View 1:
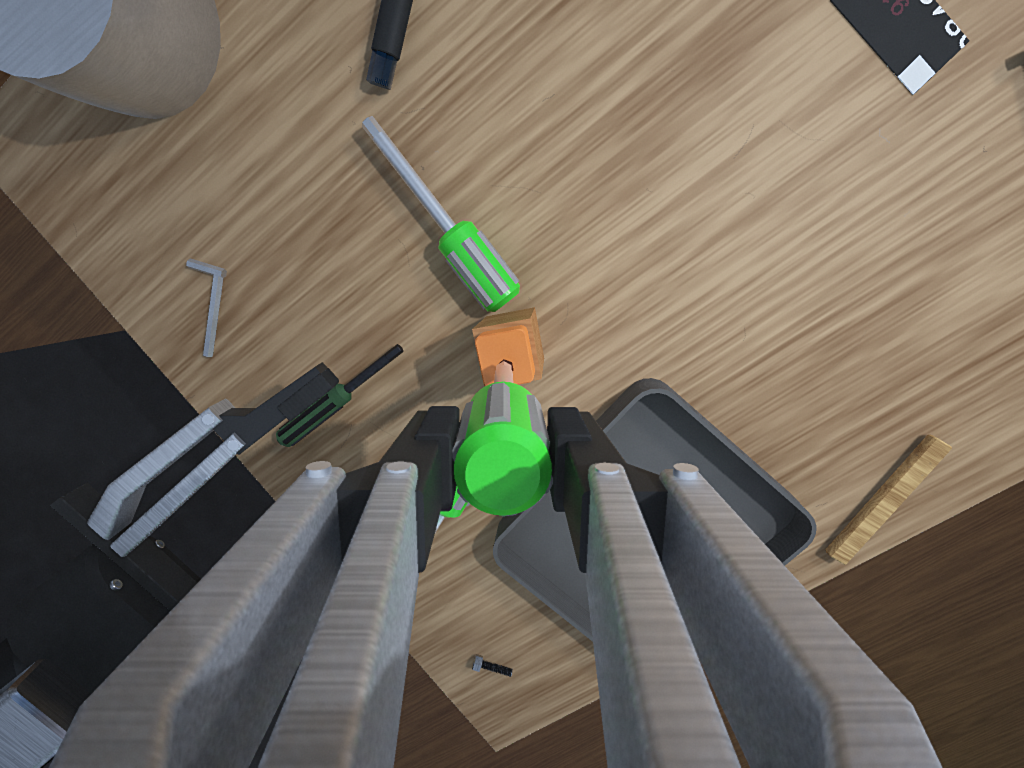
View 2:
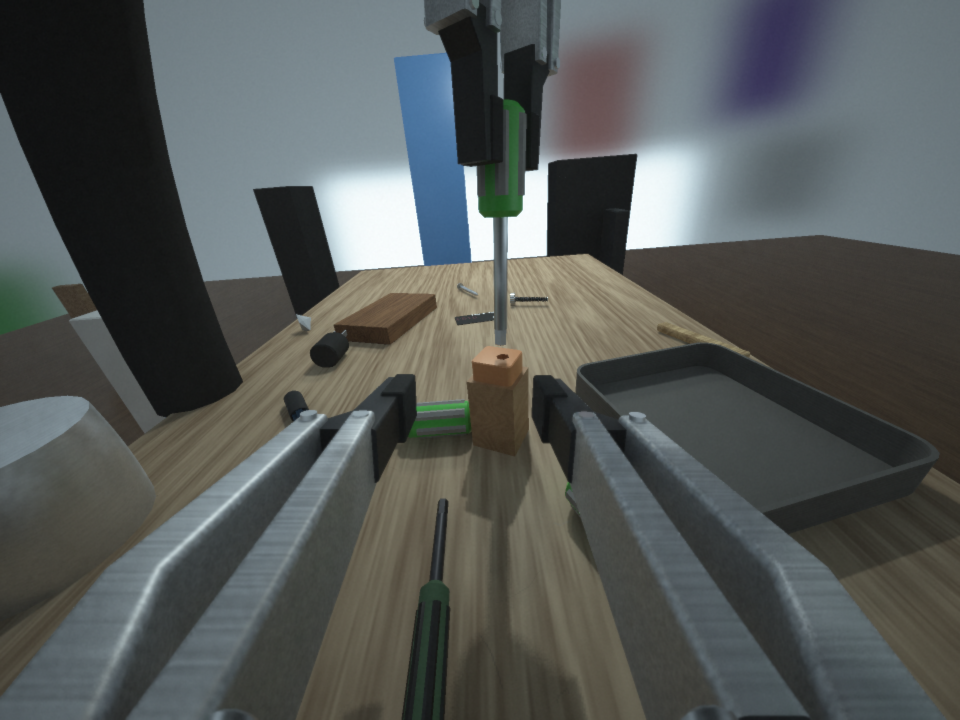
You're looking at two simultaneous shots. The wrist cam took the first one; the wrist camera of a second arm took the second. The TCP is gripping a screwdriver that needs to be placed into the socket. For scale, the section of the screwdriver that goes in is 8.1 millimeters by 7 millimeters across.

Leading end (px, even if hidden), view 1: [503, 369]
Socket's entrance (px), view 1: [505, 367]
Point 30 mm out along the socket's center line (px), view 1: [498, 382]
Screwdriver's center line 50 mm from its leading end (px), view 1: [503, 397]
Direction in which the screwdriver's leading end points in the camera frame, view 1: [-0.01, -0.23, 0.97]
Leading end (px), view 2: [500, 343]
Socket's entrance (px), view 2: [502, 356]
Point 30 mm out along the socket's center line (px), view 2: [500, 311]
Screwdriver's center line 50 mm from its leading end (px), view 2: [500, 260]
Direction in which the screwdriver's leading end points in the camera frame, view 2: [0.03, 0.92, 0.38]
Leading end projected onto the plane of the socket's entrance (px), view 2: [501, 356]
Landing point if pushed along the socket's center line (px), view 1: [505, 365]
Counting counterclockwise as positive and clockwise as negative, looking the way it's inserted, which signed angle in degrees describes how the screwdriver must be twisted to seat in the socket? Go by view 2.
12°
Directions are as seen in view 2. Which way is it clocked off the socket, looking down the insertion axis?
Clockwise
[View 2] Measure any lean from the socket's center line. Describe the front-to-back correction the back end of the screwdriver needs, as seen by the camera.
Leaning toward the camera
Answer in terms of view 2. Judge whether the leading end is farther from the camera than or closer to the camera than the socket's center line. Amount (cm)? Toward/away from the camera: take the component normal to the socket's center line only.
Farther, 0.1 cm
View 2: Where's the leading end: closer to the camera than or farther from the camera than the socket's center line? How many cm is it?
Farther, 0.1 cm
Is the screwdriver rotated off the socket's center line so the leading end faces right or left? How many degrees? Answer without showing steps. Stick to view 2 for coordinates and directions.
Left, 2°
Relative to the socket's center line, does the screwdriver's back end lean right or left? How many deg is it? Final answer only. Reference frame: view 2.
Right, 2°
